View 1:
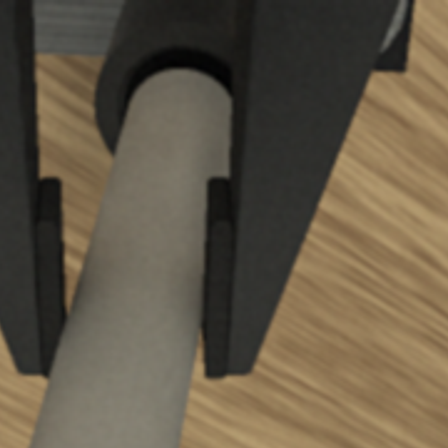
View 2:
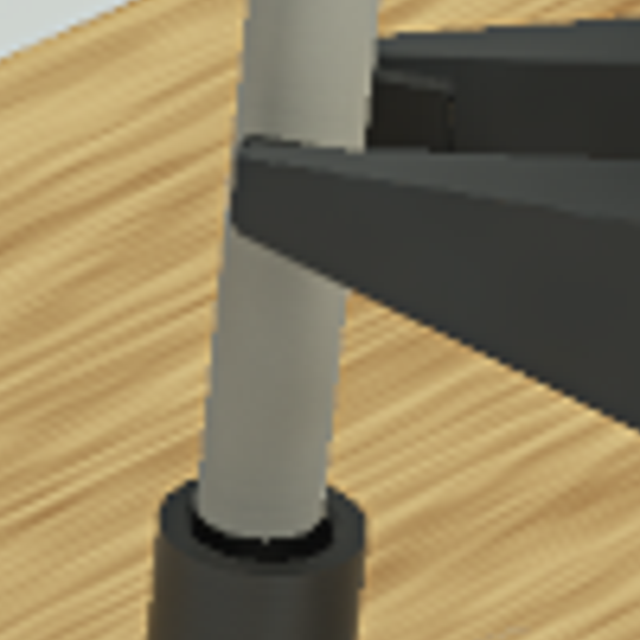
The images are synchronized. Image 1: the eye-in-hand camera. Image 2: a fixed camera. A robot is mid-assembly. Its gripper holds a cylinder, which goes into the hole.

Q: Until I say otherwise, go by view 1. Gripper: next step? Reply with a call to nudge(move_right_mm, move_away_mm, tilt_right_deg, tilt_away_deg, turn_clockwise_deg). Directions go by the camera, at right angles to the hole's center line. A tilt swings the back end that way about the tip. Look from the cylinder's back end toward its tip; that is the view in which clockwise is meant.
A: nudge(-0.1, -0.5, 0, 0, 0)

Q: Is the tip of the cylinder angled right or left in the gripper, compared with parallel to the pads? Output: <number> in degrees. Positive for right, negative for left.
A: 8
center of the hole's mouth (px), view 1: [184, 111]
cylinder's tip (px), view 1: [182, 122]
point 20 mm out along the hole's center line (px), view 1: [161, 205]
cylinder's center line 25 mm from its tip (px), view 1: [153, 244]
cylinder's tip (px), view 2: [259, 506]
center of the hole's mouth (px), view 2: [263, 521]
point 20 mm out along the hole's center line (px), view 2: [282, 334]
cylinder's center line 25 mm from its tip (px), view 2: [284, 271]
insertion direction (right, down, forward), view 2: [-0.13, 0.94, 0.31]
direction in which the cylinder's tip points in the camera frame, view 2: [-0.13, 0.94, 0.31]
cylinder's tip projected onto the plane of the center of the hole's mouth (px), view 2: [258, 520]
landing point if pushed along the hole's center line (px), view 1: [183, 115]
